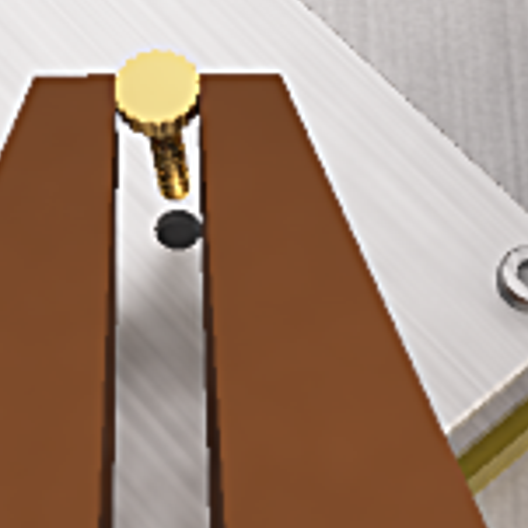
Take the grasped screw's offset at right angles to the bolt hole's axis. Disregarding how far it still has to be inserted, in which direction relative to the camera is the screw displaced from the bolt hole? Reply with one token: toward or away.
away
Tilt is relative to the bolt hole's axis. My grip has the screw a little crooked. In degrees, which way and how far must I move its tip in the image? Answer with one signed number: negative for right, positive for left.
5°
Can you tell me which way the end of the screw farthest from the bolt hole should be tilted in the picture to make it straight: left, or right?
Right
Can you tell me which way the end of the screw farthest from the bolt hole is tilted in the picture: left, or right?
Left
